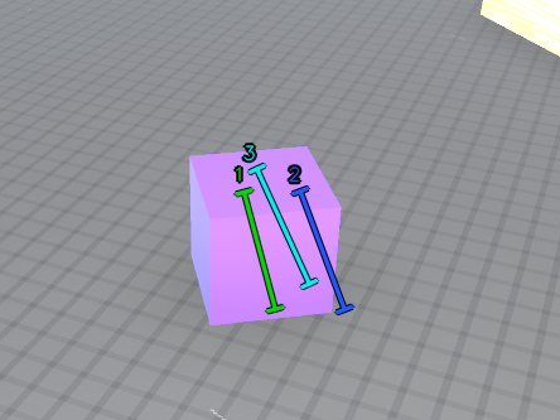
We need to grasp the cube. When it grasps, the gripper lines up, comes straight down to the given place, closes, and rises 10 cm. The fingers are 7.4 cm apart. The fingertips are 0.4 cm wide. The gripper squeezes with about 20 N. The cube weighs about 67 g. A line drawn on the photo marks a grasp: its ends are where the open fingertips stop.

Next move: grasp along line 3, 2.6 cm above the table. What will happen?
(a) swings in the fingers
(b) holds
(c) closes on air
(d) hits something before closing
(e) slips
b
